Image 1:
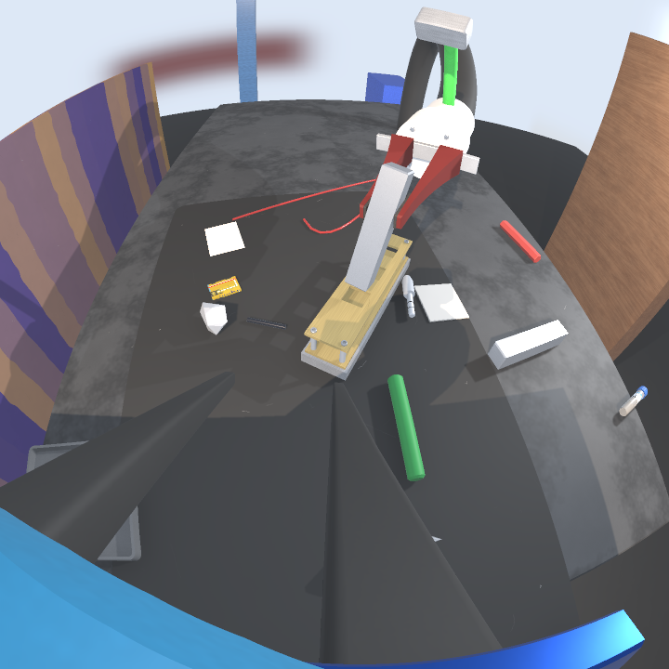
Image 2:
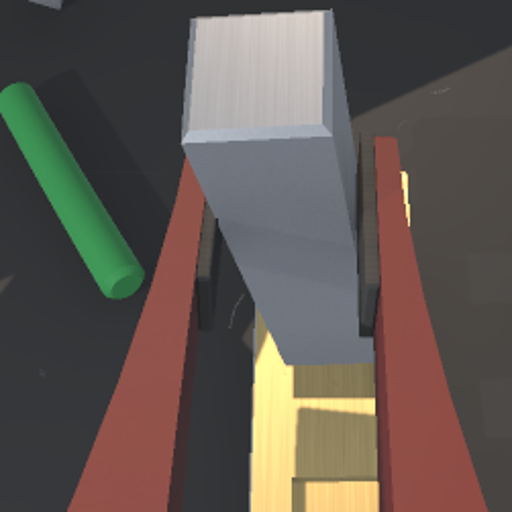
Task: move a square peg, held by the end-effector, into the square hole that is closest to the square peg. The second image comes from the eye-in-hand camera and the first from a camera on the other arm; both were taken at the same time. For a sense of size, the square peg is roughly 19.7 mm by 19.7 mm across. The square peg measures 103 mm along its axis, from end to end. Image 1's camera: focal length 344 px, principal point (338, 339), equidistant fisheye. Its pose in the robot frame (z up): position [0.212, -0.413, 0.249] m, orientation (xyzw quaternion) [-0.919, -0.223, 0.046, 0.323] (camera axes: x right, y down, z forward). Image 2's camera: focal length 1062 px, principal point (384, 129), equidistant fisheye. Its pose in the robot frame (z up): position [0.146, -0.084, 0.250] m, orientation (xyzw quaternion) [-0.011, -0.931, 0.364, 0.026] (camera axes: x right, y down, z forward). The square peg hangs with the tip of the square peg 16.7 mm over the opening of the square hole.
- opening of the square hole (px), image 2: (336, 360)
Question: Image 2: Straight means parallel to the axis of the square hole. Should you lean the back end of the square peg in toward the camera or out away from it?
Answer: away
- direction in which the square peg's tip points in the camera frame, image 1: [-0.25, 0.72, 0.65]
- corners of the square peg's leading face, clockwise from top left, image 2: (292, 287), (370, 283), (372, 359), (291, 361)
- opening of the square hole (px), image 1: (355, 296)
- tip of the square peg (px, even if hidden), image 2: (331, 322)
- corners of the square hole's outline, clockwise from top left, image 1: (350, 285), (370, 293), (361, 307), (340, 299)
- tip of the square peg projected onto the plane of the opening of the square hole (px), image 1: (357, 296)
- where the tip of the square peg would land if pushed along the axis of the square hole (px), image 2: (331, 361)
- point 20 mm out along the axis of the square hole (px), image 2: (336, 314)
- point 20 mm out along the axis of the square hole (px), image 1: (358, 279)
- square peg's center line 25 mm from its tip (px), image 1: (367, 257)
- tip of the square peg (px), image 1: (359, 282)
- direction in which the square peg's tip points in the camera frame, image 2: [0.05, 0.49, 0.87]
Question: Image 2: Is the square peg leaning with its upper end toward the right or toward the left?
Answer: Its upper end is leaning toward the left.
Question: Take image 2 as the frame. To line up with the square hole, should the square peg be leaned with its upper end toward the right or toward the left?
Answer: Its upper end should be leaned toward the right.
